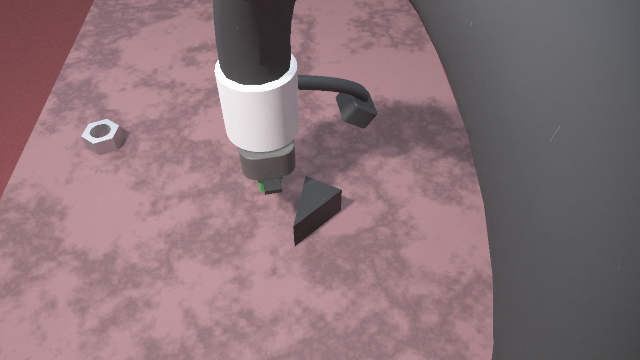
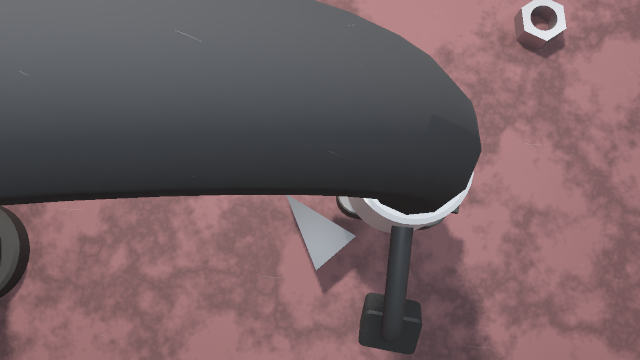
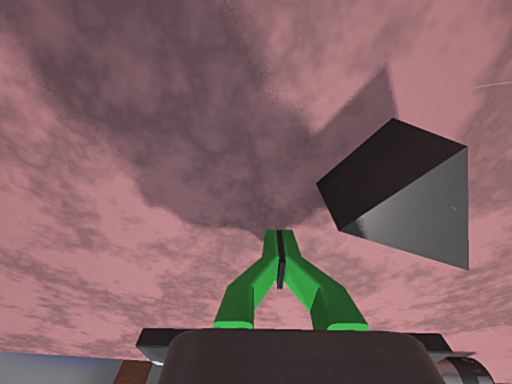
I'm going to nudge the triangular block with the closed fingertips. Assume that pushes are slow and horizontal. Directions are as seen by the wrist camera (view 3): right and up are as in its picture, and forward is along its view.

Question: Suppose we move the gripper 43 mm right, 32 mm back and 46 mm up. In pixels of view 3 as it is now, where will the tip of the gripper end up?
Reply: [384, 159]

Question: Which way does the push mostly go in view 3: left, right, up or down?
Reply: right

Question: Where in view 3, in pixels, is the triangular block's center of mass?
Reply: [395, 198]

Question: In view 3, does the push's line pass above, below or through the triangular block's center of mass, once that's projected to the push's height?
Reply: Above it

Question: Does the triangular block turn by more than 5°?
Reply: Yes.

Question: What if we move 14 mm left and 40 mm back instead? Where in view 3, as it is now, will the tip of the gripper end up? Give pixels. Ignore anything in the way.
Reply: [253, 271]

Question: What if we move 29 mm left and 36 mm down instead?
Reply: [230, 301]
